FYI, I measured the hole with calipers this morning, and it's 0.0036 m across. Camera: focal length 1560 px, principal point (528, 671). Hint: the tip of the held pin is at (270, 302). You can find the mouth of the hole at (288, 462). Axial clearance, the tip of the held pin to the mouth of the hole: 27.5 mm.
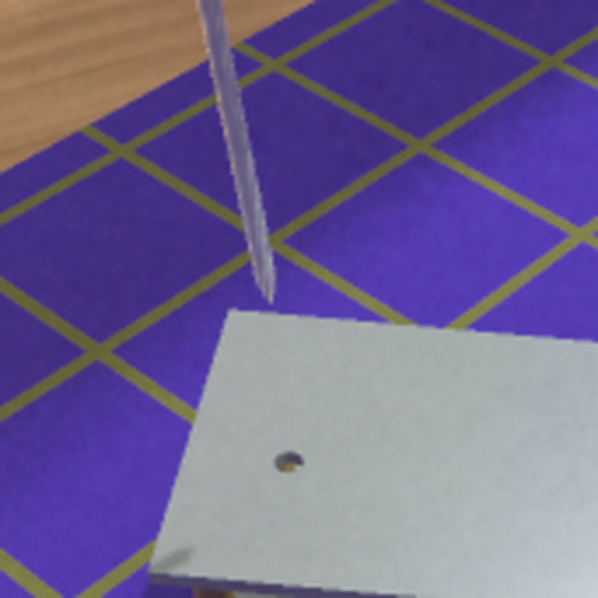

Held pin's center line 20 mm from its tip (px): (237, 138)
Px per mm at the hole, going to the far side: 5.8
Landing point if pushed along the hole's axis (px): (291, 482)
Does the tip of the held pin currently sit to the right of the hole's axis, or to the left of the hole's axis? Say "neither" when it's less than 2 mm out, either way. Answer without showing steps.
neither
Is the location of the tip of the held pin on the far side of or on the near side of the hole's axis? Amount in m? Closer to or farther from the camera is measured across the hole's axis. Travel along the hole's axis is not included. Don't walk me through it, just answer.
Near side, 0.0034 m
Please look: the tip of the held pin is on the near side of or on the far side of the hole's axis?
Near side
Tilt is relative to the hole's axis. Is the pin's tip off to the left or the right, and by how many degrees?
The right, 4°
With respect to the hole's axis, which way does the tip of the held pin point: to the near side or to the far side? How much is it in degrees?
Near side, 1°
